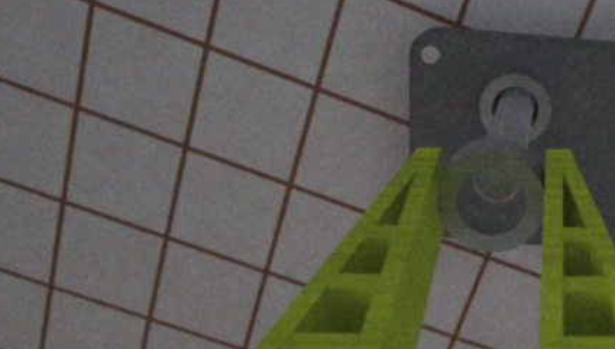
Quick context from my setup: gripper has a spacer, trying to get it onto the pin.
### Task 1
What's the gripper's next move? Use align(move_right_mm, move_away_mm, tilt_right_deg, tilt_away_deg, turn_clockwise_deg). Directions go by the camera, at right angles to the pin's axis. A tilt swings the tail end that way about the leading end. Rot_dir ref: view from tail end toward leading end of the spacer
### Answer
align(0.0, -0.3, 0, 0, 0)
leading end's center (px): (495, 185)
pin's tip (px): (496, 181)
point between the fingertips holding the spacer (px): (495, 183)
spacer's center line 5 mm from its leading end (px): (492, 196)
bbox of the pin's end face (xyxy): [477, 163, 515, 199]
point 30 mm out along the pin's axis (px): (476, 258)
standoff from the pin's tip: 1.3 mm
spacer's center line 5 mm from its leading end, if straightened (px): (492, 196)
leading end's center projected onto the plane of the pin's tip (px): (496, 183)
